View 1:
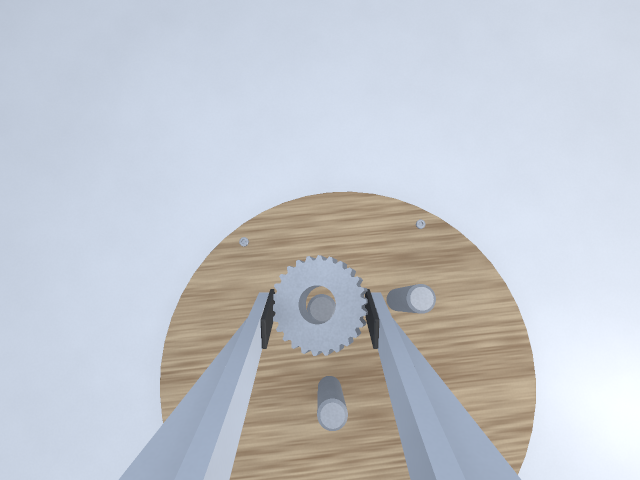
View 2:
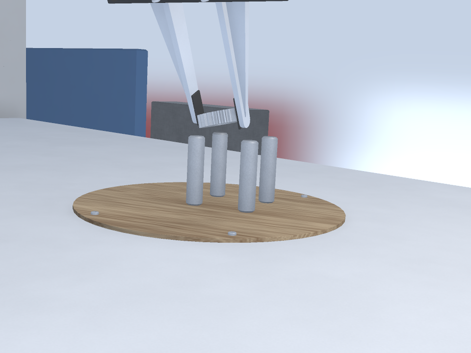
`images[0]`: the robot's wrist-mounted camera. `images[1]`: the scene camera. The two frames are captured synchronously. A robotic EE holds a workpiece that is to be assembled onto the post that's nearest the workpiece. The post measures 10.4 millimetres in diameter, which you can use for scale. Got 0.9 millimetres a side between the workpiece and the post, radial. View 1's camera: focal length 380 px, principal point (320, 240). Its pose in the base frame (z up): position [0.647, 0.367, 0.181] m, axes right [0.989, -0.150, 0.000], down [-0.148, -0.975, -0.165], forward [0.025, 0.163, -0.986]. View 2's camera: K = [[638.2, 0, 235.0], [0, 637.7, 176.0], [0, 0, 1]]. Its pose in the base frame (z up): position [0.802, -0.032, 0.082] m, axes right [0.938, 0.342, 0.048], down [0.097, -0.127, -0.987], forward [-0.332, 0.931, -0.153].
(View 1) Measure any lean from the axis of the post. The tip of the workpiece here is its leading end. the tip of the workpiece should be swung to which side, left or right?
left
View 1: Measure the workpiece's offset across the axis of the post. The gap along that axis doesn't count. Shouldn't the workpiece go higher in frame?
No
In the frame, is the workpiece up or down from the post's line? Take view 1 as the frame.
It's up from the line in the frame.
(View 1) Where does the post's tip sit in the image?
(321, 308)
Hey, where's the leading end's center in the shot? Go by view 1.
(323, 304)
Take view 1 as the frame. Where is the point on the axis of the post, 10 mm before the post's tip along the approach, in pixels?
(322, 309)
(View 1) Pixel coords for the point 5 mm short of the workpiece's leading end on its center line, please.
(319, 304)
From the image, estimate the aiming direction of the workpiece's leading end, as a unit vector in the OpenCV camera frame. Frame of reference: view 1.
[0.24, 0.15, 0.96]
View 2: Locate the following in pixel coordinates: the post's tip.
(220, 132)
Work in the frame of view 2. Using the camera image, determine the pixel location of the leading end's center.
(222, 124)
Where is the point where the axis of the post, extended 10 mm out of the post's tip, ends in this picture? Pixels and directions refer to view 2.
(220, 117)
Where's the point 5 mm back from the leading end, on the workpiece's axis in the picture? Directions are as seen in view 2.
(221, 116)
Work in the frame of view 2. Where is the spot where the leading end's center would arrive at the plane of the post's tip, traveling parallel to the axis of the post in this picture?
(221, 132)
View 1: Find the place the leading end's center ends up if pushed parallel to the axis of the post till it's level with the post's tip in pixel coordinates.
(323, 304)
